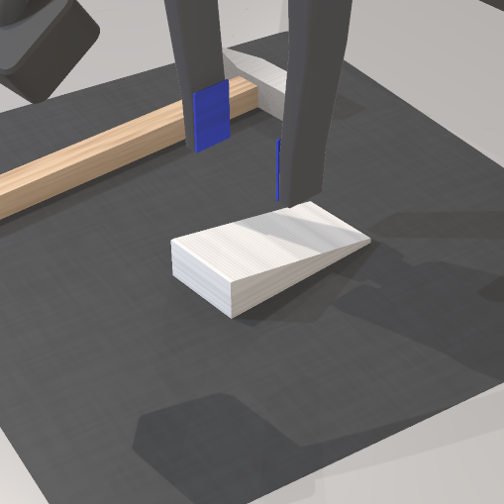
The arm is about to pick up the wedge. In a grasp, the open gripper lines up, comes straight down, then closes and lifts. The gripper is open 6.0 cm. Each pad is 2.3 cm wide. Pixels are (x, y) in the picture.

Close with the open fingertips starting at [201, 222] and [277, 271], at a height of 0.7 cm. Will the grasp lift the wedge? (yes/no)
no
